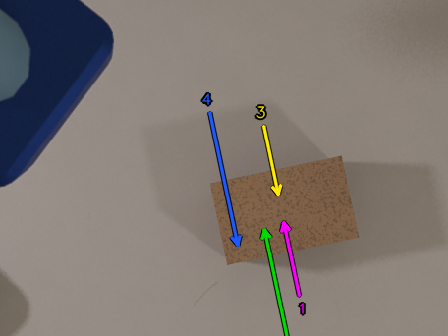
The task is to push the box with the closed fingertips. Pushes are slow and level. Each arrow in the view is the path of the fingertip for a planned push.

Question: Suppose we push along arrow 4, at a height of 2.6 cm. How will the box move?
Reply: It slides, and turns counterclockwise by about 50° (seen from above).
